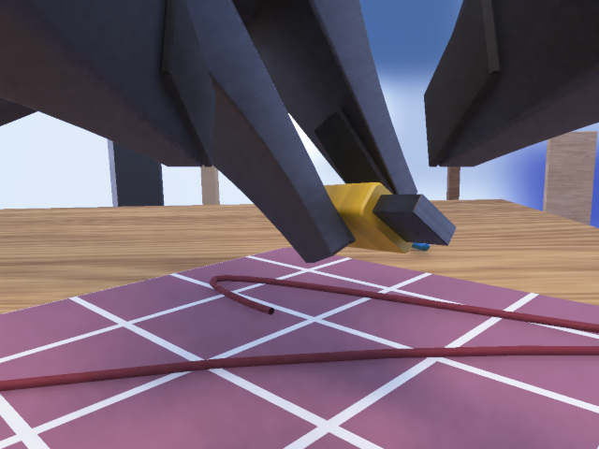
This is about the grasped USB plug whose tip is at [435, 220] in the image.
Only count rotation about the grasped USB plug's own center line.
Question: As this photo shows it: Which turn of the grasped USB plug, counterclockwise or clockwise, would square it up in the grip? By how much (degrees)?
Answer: 27.4 deg clockwise
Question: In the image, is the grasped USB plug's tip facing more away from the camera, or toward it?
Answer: toward
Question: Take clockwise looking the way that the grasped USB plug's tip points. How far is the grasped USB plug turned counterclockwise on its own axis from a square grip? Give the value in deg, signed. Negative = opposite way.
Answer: -27.4
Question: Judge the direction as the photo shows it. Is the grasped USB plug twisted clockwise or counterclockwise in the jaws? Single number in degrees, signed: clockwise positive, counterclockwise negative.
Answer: -27.4
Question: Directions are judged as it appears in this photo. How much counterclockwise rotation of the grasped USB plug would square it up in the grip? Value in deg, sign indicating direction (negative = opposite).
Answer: -27.4
